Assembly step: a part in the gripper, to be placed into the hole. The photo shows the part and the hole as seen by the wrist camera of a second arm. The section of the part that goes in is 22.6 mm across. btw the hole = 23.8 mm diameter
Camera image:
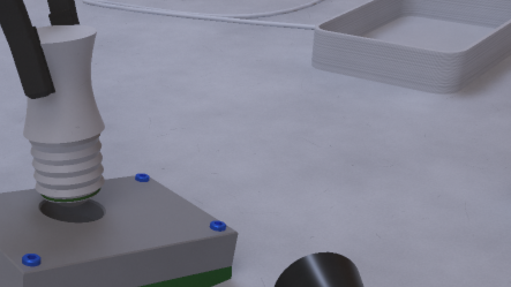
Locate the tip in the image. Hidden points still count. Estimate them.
[72, 202]
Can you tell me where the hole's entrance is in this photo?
[72, 208]
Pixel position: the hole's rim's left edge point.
[40, 206]
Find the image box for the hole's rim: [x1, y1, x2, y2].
[40, 196, 103, 221]
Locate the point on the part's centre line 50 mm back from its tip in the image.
[57, 69]
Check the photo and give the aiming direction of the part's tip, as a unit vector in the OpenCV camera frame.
[0.07, 0.87, 0.48]
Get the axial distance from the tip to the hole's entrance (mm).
1 mm
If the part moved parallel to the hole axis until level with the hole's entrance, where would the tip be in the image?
[71, 204]
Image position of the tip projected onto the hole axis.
[72, 206]
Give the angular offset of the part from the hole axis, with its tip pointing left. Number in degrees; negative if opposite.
-10
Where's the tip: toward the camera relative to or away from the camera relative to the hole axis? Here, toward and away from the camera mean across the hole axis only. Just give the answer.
away
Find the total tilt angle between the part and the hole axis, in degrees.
10°
